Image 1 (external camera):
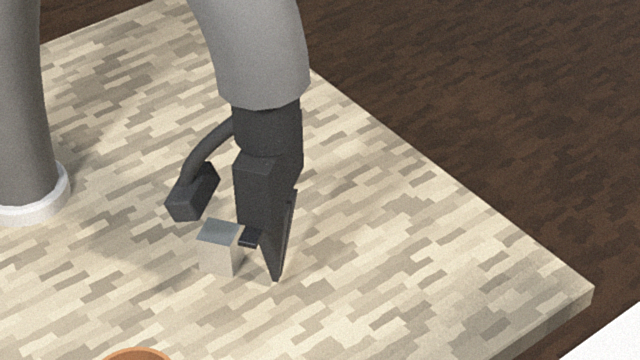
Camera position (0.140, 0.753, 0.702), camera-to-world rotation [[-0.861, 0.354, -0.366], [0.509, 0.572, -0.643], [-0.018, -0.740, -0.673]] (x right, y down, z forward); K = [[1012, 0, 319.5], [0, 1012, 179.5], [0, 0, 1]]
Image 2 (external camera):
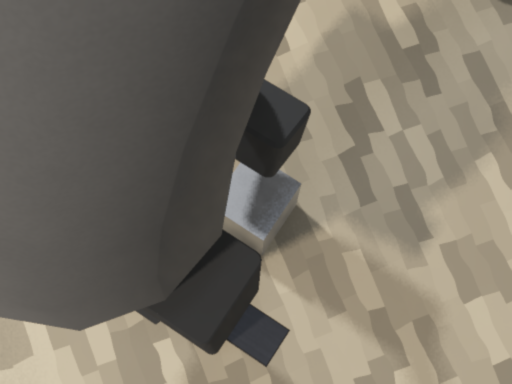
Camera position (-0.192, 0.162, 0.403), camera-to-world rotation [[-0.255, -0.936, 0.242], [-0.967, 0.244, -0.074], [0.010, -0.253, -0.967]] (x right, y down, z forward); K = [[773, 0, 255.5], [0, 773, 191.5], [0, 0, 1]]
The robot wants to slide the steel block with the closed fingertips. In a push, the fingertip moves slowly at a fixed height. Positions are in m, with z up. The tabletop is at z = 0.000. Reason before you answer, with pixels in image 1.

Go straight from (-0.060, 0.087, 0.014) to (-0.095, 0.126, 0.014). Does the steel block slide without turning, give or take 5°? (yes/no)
Center of mass: (220, 247)
Path: (158, 239) to (209, 250)
The line of the push goes through the center of mass.
That leaves almost no lever to turn it.
Answer: yes
